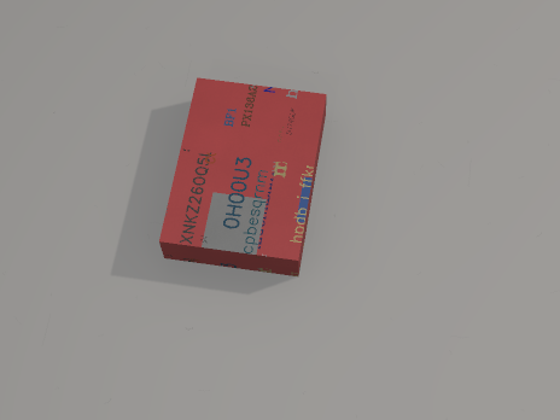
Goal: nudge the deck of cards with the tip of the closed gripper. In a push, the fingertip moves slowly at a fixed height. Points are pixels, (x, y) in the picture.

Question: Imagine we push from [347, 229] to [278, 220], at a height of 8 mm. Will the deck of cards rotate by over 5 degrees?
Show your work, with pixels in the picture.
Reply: In the picture, it goes mostly left.
The center of mass is at [246, 174].
The push's line passes below the center of mass.
Pushing left, below the center of mass, turns it clockwise.
Answer: Yes.
